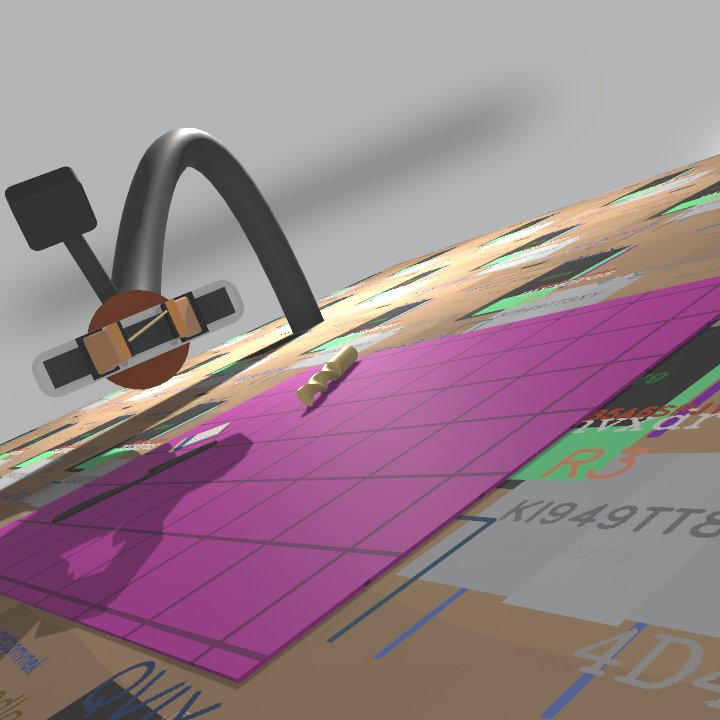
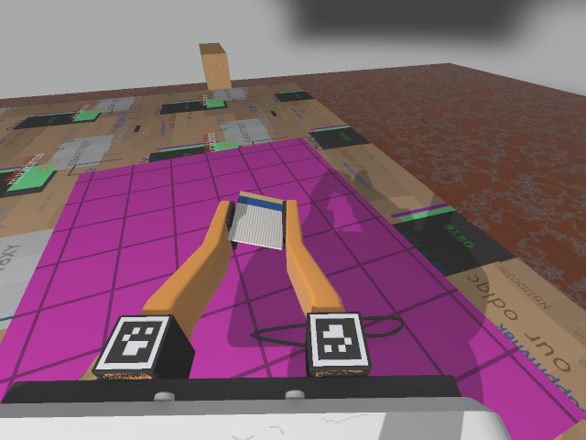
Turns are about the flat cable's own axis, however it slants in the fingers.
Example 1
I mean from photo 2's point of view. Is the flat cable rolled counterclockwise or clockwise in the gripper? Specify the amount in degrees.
Clockwise, 15.4°
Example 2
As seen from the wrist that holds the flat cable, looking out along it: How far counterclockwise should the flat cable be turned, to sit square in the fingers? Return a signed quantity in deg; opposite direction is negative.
+15.4
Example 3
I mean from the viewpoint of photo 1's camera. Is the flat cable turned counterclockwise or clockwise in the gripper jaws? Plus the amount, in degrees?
Counterclockwise, 15.4°
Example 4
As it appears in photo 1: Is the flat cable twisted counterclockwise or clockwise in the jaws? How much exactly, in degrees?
Counterclockwise, 15.4°
